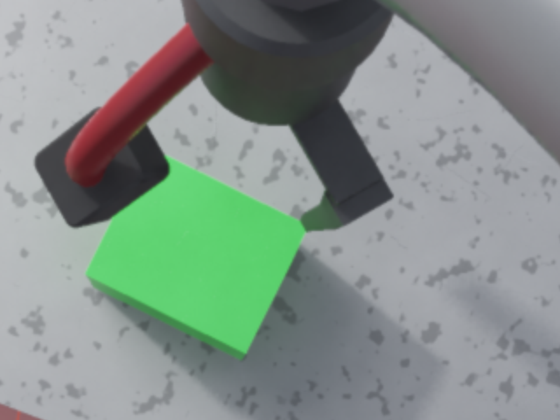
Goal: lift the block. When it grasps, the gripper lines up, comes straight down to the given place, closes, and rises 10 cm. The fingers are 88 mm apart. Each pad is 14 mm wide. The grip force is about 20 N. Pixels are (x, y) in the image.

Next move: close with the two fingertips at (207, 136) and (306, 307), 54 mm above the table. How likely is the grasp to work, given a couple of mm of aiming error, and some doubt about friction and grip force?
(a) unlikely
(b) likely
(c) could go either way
a
